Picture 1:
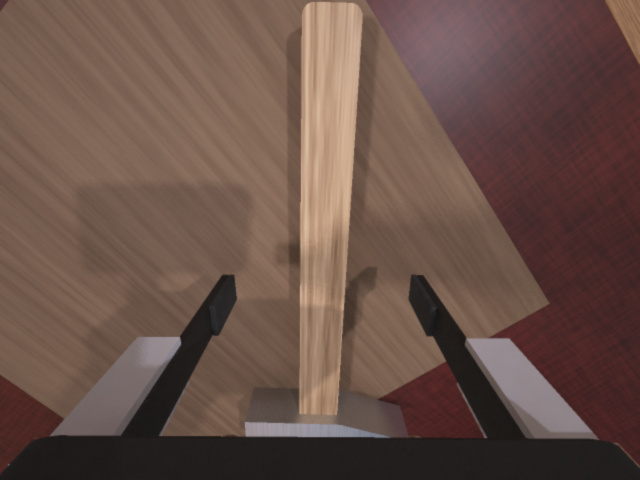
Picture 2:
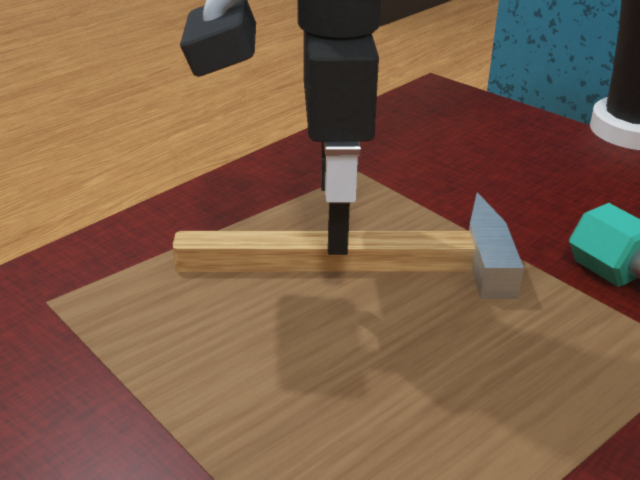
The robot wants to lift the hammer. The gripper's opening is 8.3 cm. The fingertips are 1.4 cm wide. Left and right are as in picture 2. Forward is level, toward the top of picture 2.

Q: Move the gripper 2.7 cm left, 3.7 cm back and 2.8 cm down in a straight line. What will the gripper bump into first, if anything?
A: The hammer
